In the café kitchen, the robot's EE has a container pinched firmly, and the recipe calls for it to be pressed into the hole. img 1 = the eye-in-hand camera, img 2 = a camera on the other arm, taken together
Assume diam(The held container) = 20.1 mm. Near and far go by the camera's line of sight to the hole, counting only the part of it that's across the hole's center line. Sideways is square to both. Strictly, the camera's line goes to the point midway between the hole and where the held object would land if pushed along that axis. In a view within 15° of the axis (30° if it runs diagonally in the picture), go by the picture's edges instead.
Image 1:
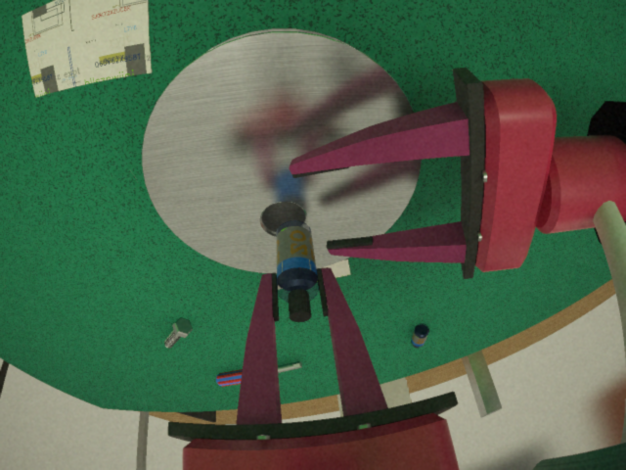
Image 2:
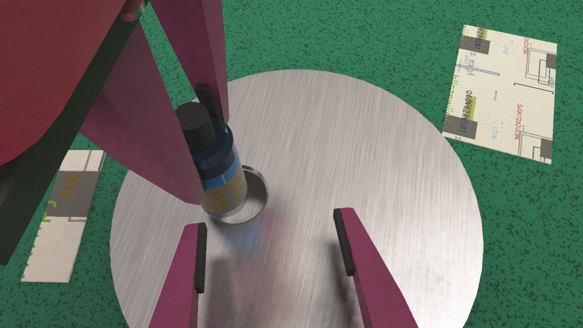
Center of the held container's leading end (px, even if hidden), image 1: [293, 231]
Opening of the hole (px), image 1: [283, 220]
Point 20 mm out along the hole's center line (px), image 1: [285, 245]
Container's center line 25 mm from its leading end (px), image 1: [296, 265]
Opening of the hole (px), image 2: [235, 193]
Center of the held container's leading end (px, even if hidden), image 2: [224, 196]
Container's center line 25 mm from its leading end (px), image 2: [212, 166]
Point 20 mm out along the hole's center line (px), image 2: [227, 172]
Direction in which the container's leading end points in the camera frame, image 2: [0.02, 0.48, 0.88]
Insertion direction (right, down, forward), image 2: [0.03, 0.47, 0.88]
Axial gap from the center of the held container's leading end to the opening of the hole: 7.5 mm
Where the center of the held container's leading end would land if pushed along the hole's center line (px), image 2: [227, 203]
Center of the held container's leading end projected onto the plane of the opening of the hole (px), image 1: [292, 222]
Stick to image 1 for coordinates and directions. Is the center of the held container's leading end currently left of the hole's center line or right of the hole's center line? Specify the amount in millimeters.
5.1 mm right
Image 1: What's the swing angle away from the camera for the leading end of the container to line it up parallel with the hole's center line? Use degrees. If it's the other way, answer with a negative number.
0
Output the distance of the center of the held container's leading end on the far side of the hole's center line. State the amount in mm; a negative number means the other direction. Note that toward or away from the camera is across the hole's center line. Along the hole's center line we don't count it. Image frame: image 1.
2.1
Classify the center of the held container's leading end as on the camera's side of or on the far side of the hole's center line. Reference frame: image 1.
Far side
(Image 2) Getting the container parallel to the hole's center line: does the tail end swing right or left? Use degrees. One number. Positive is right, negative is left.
0
